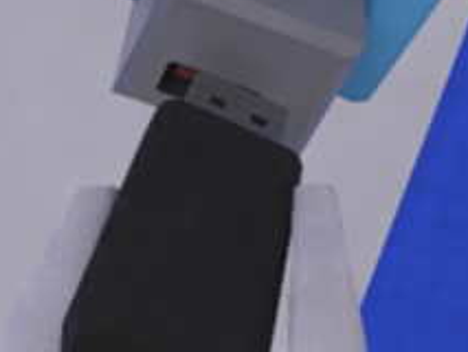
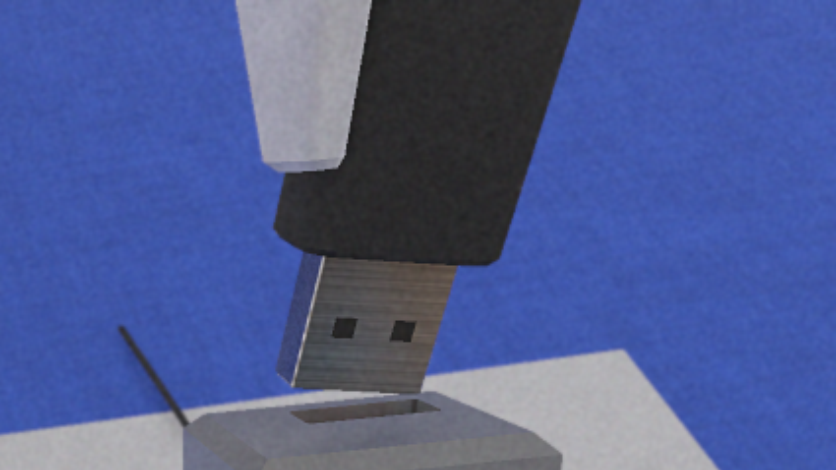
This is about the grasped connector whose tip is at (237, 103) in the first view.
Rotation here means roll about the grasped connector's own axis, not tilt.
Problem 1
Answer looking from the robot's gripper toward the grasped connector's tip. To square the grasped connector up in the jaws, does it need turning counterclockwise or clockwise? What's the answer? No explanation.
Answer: counterclockwise

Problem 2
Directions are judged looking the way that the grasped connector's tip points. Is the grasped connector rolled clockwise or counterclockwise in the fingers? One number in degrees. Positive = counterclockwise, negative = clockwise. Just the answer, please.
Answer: -26

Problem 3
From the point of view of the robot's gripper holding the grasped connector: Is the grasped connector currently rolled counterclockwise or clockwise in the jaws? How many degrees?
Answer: 26° clockwise

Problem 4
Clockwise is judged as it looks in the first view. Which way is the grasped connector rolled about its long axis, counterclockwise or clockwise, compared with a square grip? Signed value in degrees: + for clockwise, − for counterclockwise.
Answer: 26
